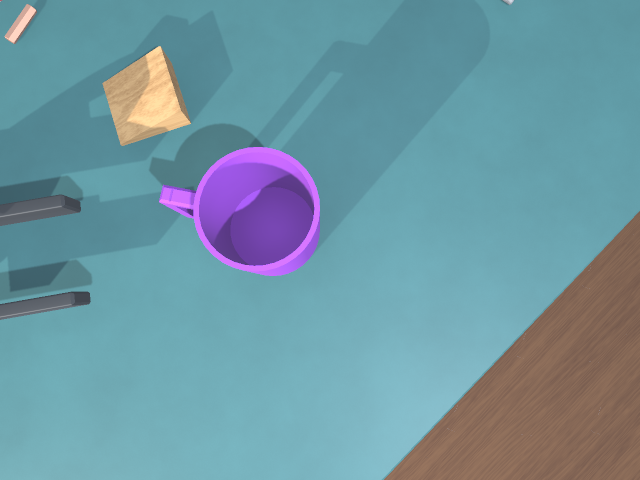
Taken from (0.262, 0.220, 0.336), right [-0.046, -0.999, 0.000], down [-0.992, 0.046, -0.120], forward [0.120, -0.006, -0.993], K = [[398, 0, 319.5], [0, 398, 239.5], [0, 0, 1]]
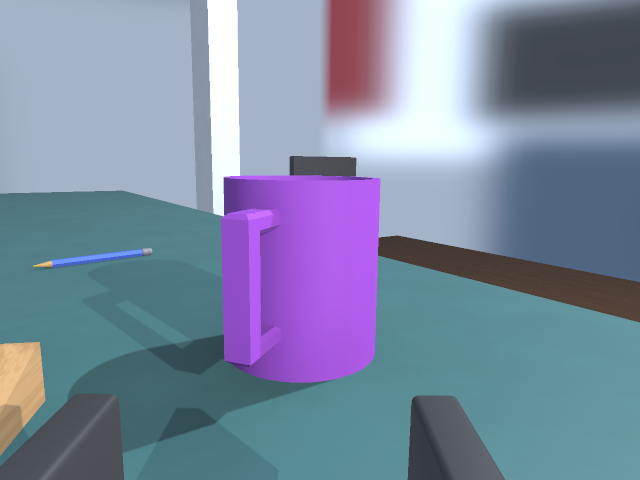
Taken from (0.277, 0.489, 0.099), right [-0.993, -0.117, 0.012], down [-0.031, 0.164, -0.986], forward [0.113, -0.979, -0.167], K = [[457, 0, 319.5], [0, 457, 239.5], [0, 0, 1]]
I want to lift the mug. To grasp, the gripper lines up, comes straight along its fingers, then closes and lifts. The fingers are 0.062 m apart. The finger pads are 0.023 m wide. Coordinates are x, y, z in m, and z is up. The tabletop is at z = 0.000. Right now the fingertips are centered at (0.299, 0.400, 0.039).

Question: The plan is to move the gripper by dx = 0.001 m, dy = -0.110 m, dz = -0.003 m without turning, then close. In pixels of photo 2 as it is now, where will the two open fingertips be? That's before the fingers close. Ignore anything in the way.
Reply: (251, 301) and (387, 302)

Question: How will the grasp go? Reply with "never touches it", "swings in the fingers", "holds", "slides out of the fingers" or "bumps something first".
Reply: bumps something first

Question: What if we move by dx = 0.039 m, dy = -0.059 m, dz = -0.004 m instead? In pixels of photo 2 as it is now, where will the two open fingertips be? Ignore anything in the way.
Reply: (108, 343) and (283, 344)

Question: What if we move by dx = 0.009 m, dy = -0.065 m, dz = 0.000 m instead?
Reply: (199, 329) and (370, 331)

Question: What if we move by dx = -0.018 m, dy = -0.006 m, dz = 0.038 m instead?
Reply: (209, 266) and (498, 269)

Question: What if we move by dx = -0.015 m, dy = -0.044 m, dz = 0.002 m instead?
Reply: (248, 351) and (447, 352)

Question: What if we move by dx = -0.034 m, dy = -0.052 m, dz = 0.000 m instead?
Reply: (312, 351) and (504, 353)
